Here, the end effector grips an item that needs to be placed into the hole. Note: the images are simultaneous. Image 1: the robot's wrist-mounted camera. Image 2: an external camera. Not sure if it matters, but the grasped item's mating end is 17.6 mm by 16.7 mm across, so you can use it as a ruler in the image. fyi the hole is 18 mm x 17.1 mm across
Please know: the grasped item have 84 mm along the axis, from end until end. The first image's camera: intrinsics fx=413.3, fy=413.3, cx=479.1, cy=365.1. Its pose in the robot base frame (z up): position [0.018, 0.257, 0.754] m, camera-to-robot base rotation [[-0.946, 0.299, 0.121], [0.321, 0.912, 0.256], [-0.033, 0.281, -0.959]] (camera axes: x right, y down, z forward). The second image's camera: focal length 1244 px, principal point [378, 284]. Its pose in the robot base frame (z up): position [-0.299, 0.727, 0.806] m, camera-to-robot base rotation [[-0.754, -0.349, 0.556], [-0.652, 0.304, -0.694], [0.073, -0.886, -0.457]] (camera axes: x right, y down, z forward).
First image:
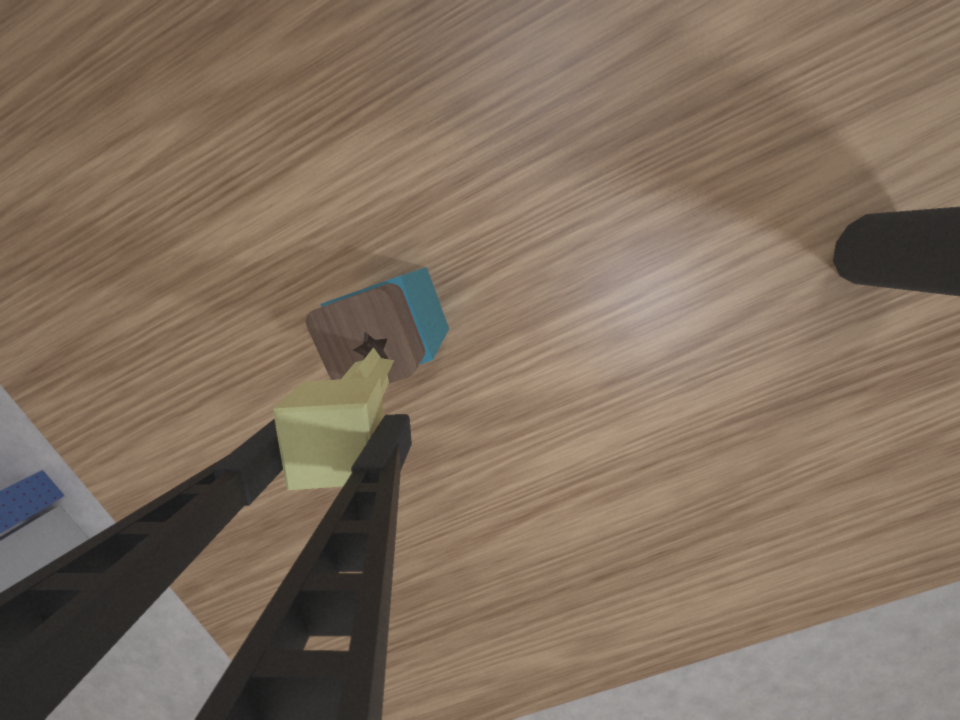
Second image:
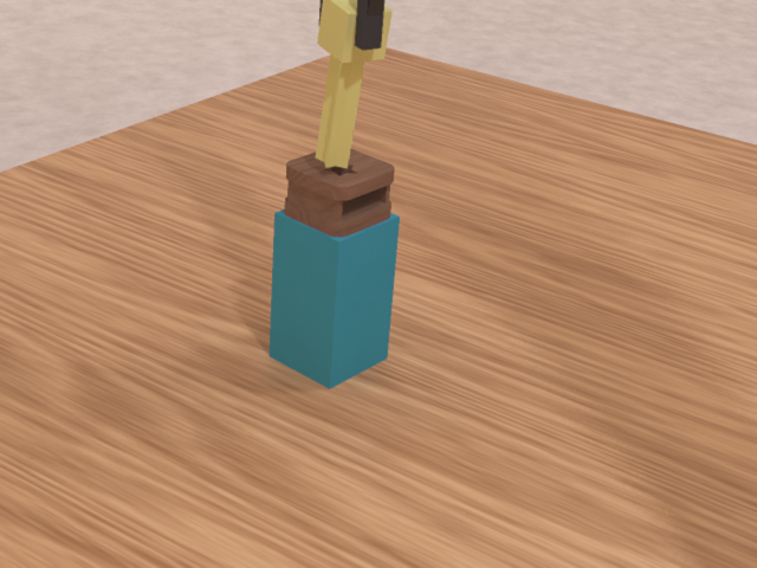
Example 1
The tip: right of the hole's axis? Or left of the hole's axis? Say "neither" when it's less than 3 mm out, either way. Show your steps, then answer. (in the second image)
Tip at [333, 161], hole at [341, 169]
Gap along the axis ≈ 6.5 mm
Pushed straight in, it lands at [332, 173]
Its miss has a component of 8.4 px left
Scale that way ≈ 1.98 px/mm
Offset = 8.4 / 1.98 = 4.2 mm
Answer: Left
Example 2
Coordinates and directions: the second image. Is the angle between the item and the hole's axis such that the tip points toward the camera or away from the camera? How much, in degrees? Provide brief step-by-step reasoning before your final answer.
If it were straight, the item would be seen about 68° from end-on
It's seen about 63° from end-on
Its tail end leans 68 - 63 = 5° toward the camera, so its tip points away from the camera
Answer: Away, 5°
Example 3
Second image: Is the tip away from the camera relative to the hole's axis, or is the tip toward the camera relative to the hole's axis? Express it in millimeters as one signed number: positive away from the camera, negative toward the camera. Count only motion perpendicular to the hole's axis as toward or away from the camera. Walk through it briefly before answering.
The second image: tip at [333, 161], hole at [341, 169]
The first image: tip at [375, 367], hole at [372, 350]
Let g be the gap along the axis, d the offset away from the second image's camera, and s the offset to the right in the second image
s ≈ -4.3 mm
In the second image it looks 3.9 mm out along the axis: 0.93 g + 0.38 d = 3.9
In the first image it looks 6.7 mm across the axis (down is positive): -0.94 d - 0.34 s = 6.7
Solving: g = 6.5 mm, d = -5.6 mm
Answer: -5.6
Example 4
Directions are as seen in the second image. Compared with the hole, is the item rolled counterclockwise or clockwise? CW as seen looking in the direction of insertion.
Clockwise
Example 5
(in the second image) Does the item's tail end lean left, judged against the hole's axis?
No
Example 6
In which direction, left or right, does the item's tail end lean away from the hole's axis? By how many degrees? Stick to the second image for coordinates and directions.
Right, 5°
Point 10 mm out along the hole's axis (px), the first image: [366, 355]
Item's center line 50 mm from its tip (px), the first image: [352, 404]
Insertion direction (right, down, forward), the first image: [0.03, -0.28, 0.96]
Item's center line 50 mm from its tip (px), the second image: [347, 68]
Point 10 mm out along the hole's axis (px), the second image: [342, 151]
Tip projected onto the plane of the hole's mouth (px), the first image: [379, 363]
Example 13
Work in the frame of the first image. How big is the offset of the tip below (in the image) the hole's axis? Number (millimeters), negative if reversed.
+6.5
